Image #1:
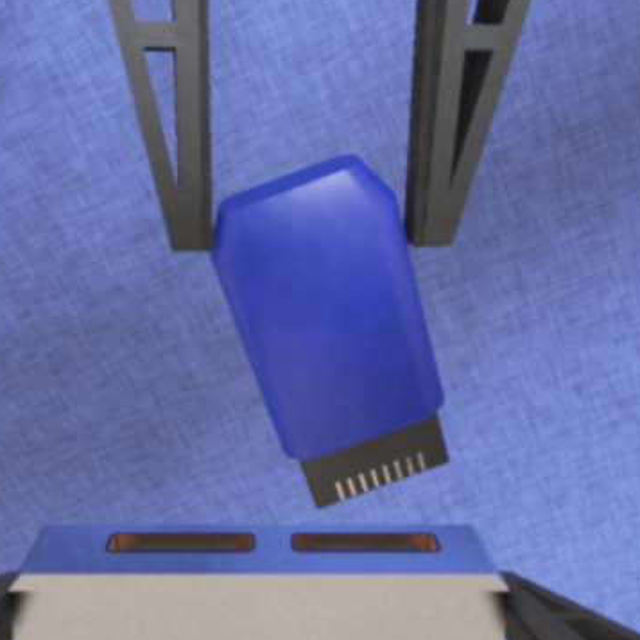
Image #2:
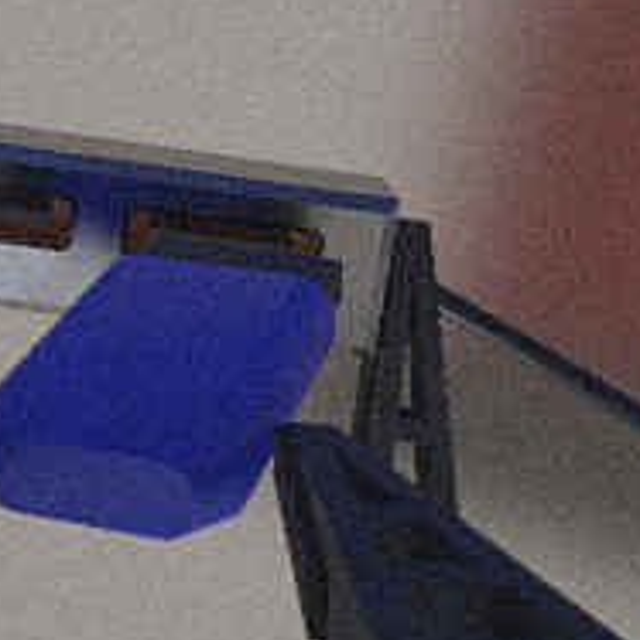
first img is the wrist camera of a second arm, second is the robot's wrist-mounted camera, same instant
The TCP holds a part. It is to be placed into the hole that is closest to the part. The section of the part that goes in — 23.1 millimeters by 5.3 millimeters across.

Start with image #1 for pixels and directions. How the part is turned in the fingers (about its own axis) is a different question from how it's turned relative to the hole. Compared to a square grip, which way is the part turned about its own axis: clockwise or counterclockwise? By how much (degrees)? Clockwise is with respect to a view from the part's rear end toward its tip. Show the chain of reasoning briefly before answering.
Across its tip, its midline runs from x=313, y=502 to x=445, y=454
Square in the fingers, that would run from x=313, y=500 to x=446, y=455
So it's rolled about 2° counterclockwise
Final answer: Counterclockwise, 2 degrees

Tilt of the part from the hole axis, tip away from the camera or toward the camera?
Away

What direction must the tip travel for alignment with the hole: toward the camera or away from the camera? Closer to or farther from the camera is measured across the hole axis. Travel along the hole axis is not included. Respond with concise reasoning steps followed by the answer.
Image #1: tip at x=379, y=478, hole at x=364, y=542
Image #2: tip at x=245, y=268, hole at x=222, y=245
Let g be the gap along the axis, d the offset away from image #1's camera, and s the offset to the right in image #1
s ≈ 2.0 mm
In image #1 it looks 10.6 mm out along the axis: 0.88 g + 0.47 d = 10.6
In image #2 it looks 3.1 mm out along the axis: 0.24 g - 0.85 d + 0.47 s = 3.1
Solving: g = 11.6 mm, d = 0.7 mm
Final answer: Toward

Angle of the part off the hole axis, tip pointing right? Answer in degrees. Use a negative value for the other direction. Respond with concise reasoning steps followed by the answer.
Tip at x=379, y=478
50 mm back along its center line: x=291, y=191
If it were straight, that would be at x=395, y=161
The difference has a component of 99.2 px left
At about 7.16 px/mm, that's 99.2 / 7.16 = 13.9 mm
Its rear end leans asin(13.9 / 50) = 16° that way, so its tip points right
Final answer: 16

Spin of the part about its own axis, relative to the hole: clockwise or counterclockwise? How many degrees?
Counterclockwise, 7 degrees
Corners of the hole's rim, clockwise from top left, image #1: x=294, y=534, x=431, y=534, x=438, y=550, x=295, y=550
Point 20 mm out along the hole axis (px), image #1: x=369, y=431
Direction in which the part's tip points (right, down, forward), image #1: [0.31, 0.82, 0.49]
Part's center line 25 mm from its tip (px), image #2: x=178, y=359
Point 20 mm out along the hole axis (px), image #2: x=232, y=287
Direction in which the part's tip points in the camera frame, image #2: [0.34, -0.28, 0.90]
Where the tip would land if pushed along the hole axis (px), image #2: x=239, y=244
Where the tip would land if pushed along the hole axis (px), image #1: x=376, y=541

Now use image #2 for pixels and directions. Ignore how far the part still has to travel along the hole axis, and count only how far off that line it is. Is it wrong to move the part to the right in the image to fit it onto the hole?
Yes

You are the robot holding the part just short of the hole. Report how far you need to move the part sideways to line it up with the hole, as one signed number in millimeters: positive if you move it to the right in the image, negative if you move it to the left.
-2.1 mm
